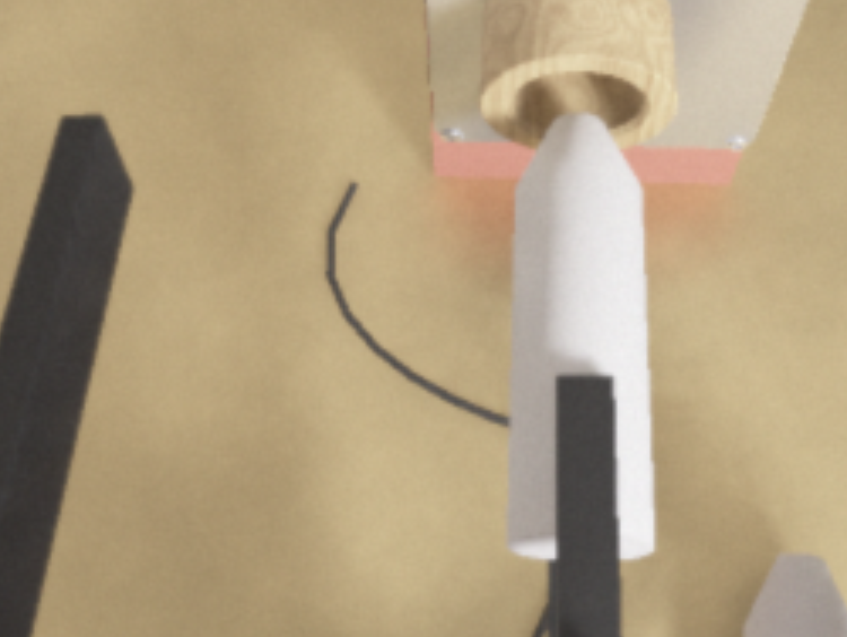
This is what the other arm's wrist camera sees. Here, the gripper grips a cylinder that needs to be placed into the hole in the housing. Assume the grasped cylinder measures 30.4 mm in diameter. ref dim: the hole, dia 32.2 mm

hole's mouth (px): (578, 109)
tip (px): (577, 124)
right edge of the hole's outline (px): (643, 108)
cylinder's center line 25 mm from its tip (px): (578, 218)
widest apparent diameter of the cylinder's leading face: 50 px
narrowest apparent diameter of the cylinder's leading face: 24 px
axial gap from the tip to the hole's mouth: 1.4 mm
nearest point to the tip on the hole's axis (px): (578, 114)
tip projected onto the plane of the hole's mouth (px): (577, 119)
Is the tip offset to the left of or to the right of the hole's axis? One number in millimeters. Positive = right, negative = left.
-0.1
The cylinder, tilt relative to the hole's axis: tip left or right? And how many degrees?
0°
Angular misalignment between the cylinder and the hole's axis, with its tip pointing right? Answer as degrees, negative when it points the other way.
0
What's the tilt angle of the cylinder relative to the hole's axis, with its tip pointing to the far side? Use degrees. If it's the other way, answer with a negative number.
-1
